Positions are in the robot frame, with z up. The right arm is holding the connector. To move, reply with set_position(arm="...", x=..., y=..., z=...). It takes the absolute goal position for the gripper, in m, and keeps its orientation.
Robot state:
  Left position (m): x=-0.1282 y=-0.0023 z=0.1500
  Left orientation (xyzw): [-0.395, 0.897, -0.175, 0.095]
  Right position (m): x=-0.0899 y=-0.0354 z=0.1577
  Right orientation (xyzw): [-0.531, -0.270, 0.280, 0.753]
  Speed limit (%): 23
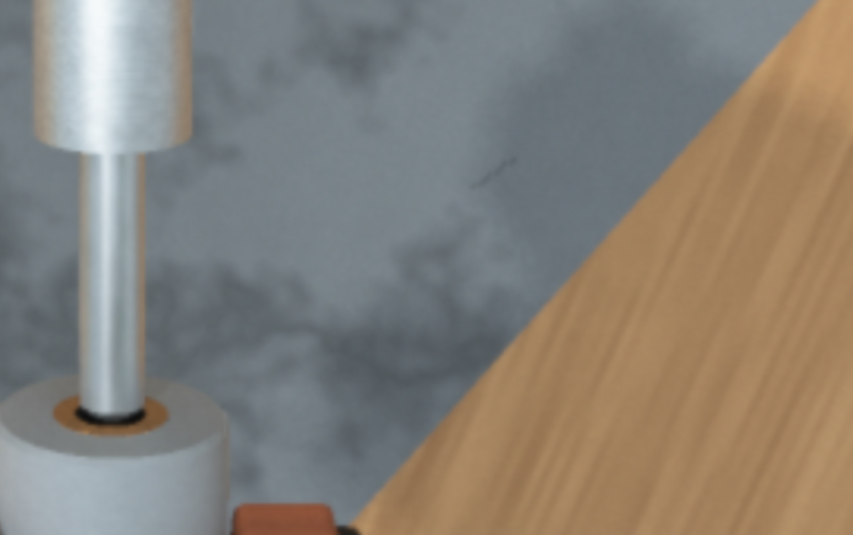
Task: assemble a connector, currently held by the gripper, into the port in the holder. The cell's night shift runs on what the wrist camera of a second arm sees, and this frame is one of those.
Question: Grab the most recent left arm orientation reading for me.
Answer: [-0.395, 0.897, -0.175, 0.095]

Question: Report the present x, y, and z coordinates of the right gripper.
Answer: x=-0.0899 y=-0.0354 z=0.1577
